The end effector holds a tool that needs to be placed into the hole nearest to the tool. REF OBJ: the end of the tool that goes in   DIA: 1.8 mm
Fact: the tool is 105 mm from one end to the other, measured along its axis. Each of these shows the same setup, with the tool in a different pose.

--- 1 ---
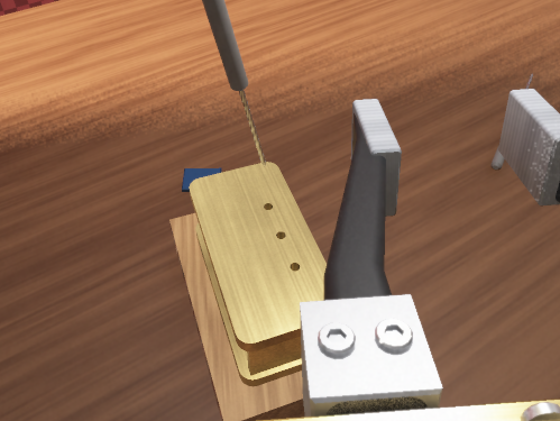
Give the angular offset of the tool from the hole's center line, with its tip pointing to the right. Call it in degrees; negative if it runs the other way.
11
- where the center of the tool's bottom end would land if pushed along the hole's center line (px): (265, 213)
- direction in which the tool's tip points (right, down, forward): [0.18, 0.66, 0.73]
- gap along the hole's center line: 27 mm

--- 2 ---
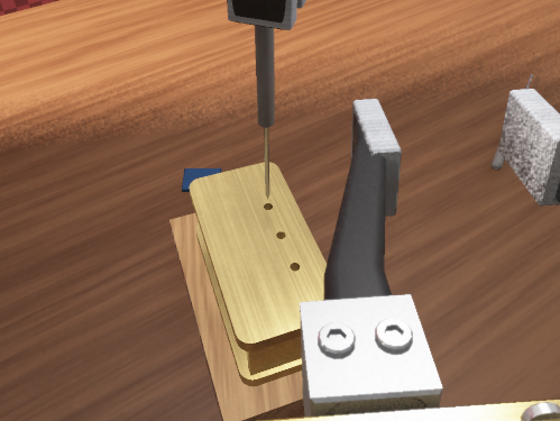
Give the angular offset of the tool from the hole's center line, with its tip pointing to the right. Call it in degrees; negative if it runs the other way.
0
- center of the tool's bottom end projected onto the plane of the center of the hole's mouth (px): (267, 206)
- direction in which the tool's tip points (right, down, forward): [0.00, 0.72, 0.69]
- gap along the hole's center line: 5 mm

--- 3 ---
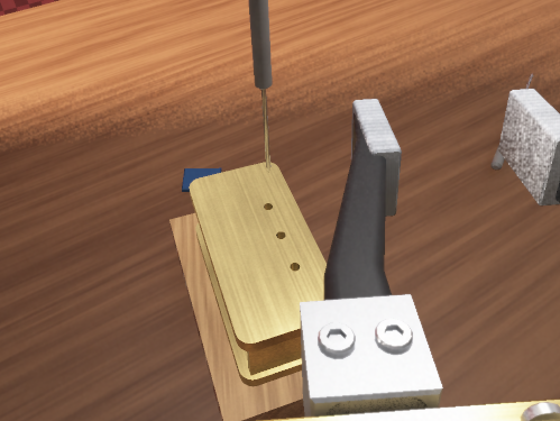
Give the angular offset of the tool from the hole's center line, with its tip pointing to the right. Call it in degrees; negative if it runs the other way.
2
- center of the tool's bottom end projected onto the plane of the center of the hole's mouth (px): (269, 204)
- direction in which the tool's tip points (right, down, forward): [0.04, 0.75, 0.66]
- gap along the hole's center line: 20 mm

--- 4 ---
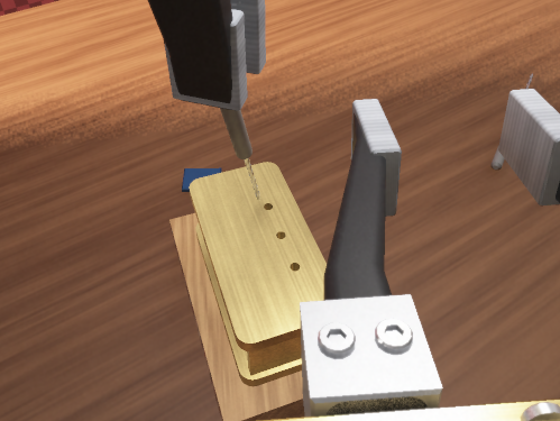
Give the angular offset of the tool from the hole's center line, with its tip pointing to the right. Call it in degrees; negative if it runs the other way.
7
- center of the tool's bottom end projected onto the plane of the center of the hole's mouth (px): (259, 201)
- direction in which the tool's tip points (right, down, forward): [0.11, 0.49, 0.87]
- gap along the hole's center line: 1 mm

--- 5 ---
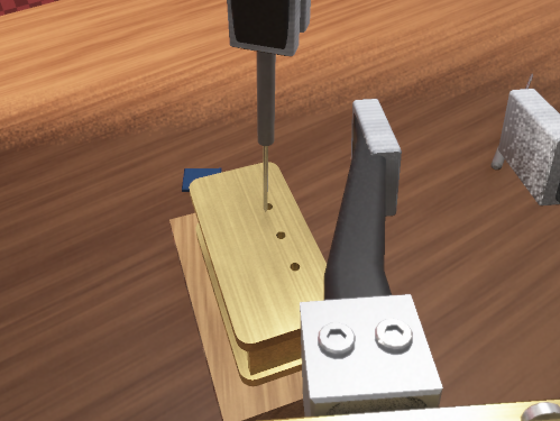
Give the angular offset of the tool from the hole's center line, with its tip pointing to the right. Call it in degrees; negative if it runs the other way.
-1
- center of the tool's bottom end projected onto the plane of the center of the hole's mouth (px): (265, 212)
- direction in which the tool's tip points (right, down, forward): [-0.02, 0.70, 0.72]
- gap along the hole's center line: 0 mm

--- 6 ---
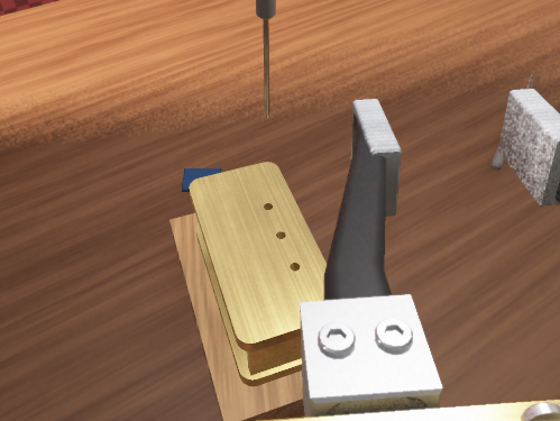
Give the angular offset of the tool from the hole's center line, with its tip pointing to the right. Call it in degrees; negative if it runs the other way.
0
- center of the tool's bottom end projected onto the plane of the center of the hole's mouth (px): (268, 206)
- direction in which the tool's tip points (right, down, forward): [0.00, 0.72, 0.69]
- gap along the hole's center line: 48 mm

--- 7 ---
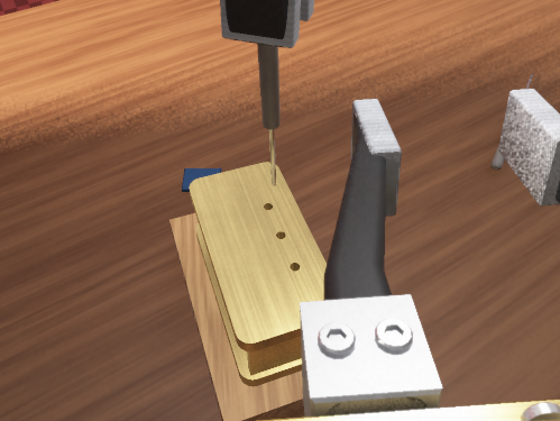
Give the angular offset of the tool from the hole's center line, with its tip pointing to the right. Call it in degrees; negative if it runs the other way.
1
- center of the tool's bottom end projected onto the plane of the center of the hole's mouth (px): (274, 205)
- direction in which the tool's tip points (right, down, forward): [0.02, 0.58, 0.81]
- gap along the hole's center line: 11 mm

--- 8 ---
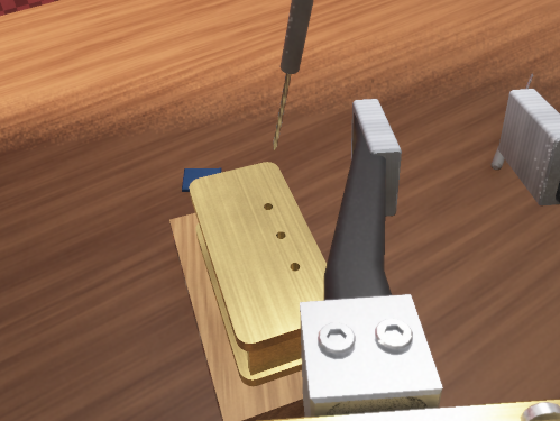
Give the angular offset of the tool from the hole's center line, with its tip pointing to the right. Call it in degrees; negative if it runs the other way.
-7
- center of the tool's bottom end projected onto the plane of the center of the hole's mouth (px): (274, 211)
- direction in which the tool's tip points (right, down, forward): [-0.12, 0.61, 0.78]
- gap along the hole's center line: 34 mm
